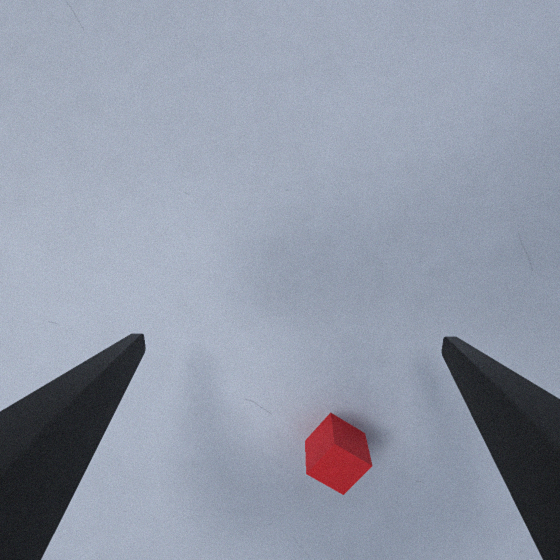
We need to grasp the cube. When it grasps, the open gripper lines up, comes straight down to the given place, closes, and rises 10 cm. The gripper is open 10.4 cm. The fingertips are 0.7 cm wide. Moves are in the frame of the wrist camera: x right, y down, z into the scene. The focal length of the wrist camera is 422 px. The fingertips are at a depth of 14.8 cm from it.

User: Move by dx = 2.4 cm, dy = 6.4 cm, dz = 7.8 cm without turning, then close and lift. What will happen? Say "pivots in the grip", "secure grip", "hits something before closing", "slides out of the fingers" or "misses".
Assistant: secure grip

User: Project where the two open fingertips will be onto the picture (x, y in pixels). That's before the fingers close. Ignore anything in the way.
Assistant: (236, 438) and (431, 441)

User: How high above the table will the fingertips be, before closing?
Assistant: 0.5 cm
